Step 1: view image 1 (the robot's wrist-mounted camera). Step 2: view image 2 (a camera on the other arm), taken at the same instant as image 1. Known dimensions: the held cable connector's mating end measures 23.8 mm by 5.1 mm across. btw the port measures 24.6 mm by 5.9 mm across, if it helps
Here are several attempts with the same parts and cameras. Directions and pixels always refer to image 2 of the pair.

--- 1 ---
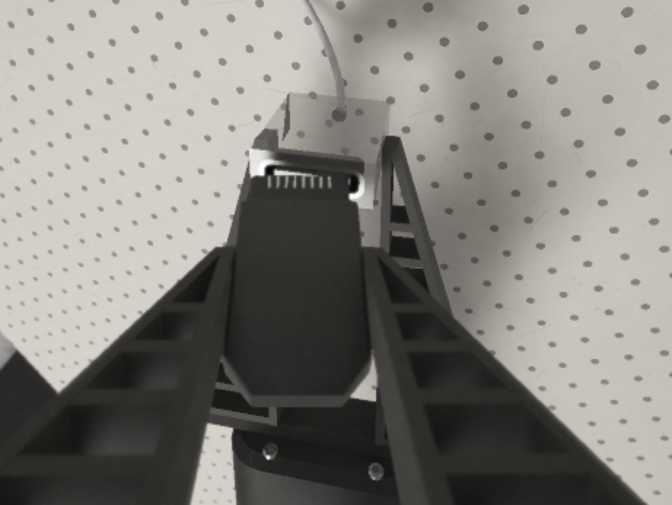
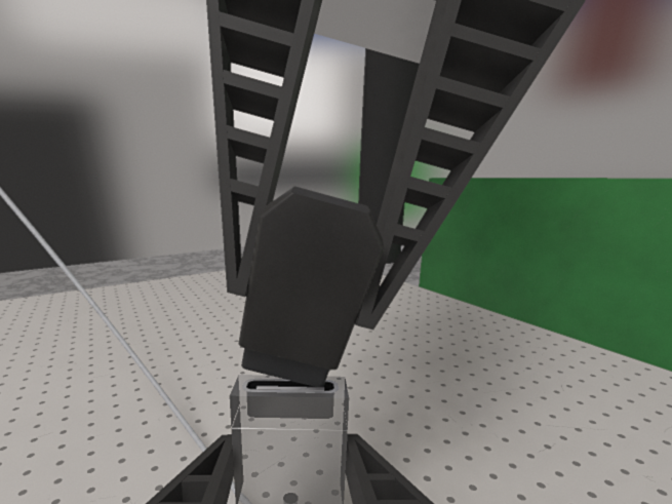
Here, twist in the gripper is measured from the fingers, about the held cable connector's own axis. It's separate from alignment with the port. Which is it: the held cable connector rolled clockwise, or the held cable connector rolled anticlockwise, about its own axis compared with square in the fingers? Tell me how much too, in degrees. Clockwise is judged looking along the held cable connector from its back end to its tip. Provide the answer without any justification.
0°
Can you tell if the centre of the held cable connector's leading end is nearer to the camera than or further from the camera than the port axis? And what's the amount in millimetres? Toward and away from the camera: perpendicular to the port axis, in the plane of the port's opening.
further, 1 mm
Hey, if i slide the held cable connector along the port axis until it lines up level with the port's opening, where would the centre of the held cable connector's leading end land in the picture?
[283, 383]

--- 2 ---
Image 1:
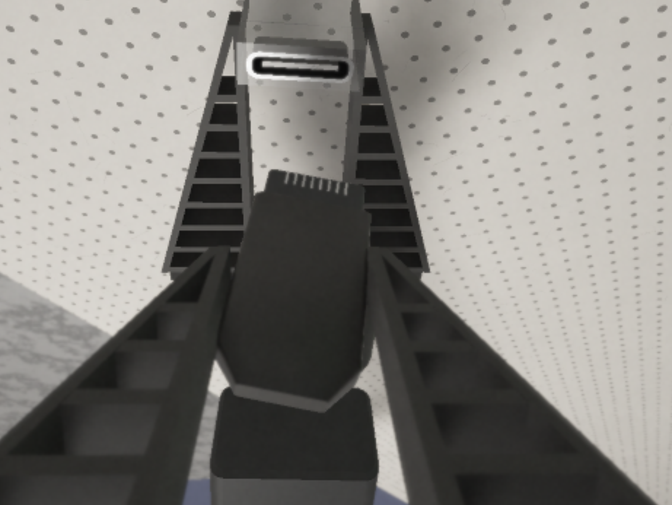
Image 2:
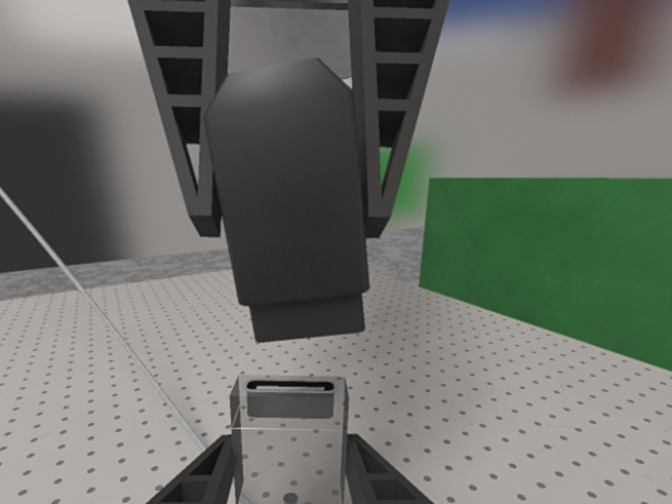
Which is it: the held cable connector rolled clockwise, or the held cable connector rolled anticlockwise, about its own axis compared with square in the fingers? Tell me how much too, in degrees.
clockwise, 6°
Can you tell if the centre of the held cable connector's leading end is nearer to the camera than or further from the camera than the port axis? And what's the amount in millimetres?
nearer, 19 mm
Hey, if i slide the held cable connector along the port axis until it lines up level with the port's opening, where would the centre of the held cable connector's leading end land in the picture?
[308, 422]

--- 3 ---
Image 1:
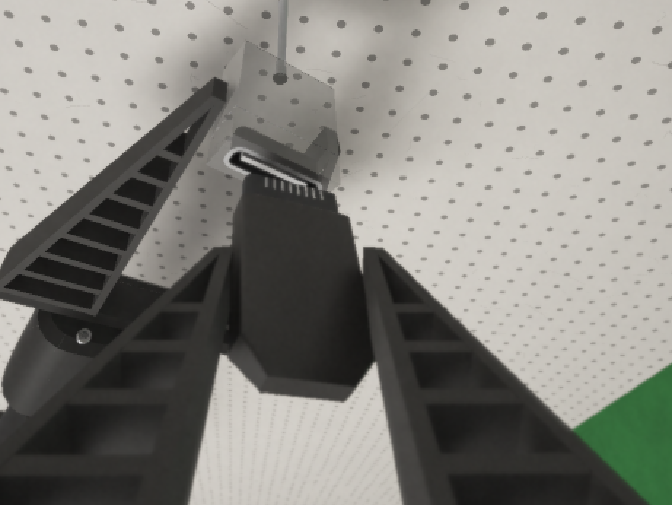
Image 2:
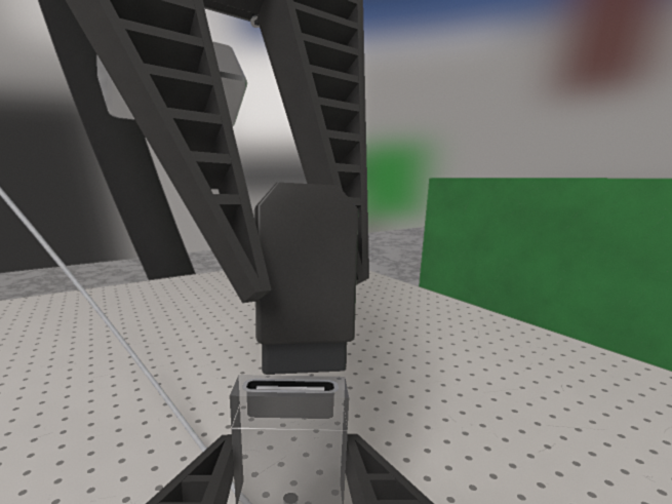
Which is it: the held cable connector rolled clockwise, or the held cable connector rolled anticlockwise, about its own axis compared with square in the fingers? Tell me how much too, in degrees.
clockwise, 21°
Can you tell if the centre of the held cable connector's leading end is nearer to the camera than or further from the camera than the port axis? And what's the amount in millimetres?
further, 1 mm
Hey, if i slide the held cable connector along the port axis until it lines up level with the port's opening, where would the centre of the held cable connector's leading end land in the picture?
[304, 383]

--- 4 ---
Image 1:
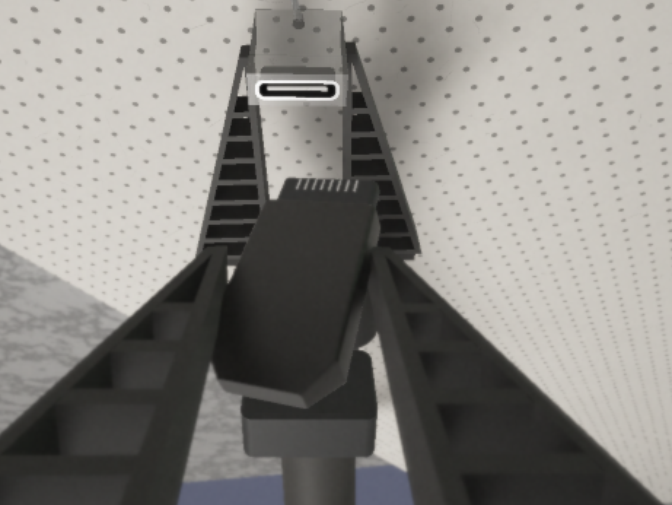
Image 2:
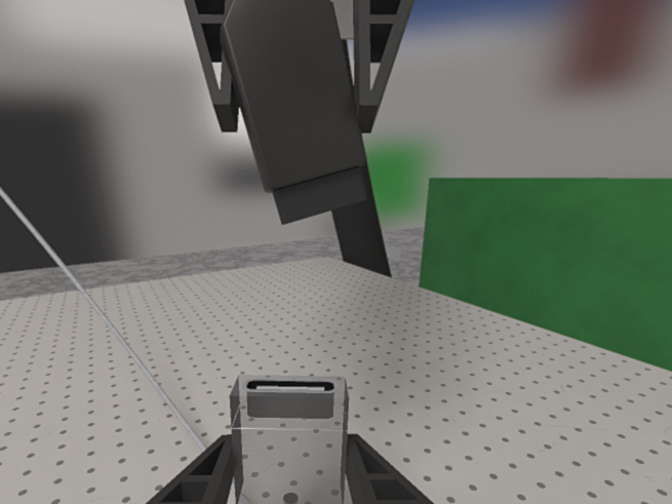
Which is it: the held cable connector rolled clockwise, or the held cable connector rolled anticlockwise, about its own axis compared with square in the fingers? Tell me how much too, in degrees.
anticlockwise, 15°
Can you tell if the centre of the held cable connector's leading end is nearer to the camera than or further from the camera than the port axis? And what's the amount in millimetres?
further, 8 mm
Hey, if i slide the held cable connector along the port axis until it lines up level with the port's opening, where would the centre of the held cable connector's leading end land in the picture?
[320, 373]

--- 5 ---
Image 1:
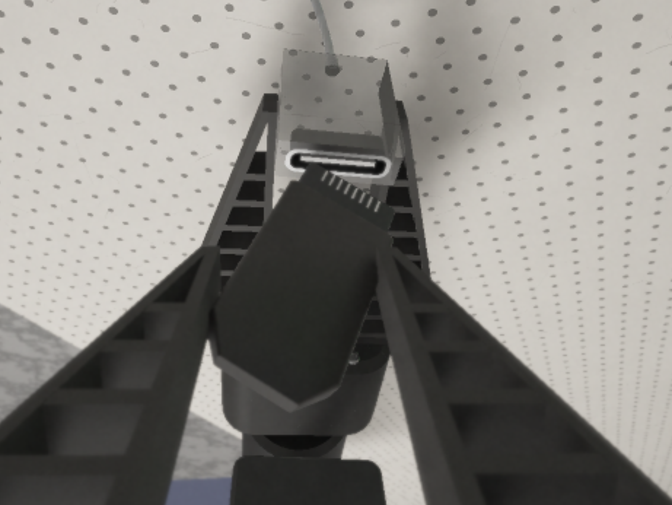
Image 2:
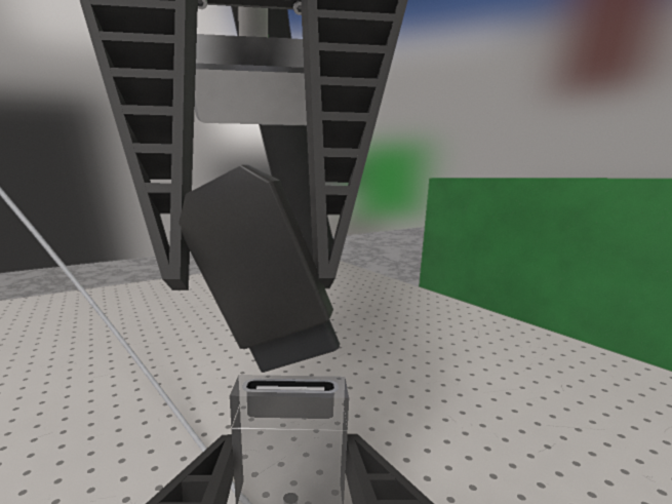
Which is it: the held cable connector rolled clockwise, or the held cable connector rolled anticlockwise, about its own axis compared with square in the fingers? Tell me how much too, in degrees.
clockwise, 19°
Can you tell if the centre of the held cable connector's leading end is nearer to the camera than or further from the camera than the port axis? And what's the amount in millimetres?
0 mm
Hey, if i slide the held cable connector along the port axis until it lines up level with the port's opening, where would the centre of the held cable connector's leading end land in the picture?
[299, 386]
